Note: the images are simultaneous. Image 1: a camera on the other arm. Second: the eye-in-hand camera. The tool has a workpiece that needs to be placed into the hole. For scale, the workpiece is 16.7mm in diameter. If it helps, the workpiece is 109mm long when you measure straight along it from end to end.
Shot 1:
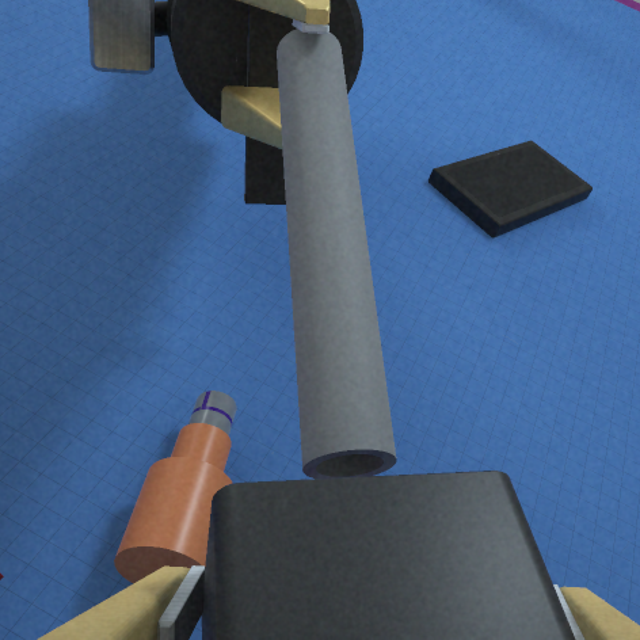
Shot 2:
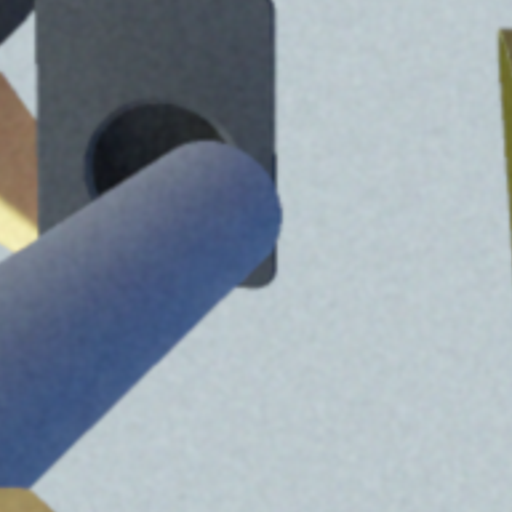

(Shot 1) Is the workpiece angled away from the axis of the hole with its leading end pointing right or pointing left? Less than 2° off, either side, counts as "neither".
left

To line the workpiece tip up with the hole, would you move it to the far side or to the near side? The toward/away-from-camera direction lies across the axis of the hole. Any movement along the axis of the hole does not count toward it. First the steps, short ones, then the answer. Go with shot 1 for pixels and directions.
Shot 1: leading end at (349, 465), hole at (383, 542)
Shot 2: leading end at (214, 206), hole at (162, 172)
Let g be the gap along the axis, d the offset away from shot 1's camera, and s the offset to the right in shot 1
s ≈ -2.7 mm
In shot 1 it looks 13.7 mm out along the axis: 0.87 g - 0.49 d - 0.01 s = 13.7
In shot 2 it looks 6.5 mm across the axis (right is positive): 0.96 d - 0.27 s = 6.5
Solving: g = 19.1 mm, d = 6.0 mm
=> near side

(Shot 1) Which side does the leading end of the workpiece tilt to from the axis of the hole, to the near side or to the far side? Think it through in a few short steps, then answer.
Leading end at (349, 465)
50 mm back along its center line: (327, 236)
If it were straight, that would be at (312, 286)
The difference has a component of 52.7 px to the near side
At about 3.52 px/mm, that's 52.7 / 3.52 = 15.0 mm
Its tail end leans asin(15.0 / 50) = 17° that way, so its leading end points to the far side
=> far side

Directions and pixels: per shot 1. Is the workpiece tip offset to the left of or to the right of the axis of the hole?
left

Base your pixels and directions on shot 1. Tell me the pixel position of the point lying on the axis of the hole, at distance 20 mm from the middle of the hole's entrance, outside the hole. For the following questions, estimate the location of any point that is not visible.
(359, 437)

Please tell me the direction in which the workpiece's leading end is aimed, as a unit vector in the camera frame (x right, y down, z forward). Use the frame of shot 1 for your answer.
[0.11, 0.84, -0.54]

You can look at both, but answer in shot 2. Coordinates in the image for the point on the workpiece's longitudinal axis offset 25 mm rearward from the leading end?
(144, 261)

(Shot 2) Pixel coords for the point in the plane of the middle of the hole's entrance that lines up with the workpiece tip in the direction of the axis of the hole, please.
(210, 170)

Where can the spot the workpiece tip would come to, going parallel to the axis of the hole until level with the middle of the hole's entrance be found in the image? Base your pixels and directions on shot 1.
(371, 566)

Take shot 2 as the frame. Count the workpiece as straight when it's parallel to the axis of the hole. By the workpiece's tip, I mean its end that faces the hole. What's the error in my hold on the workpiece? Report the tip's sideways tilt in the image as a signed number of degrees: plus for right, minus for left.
19°

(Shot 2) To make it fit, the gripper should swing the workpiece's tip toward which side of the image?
Left
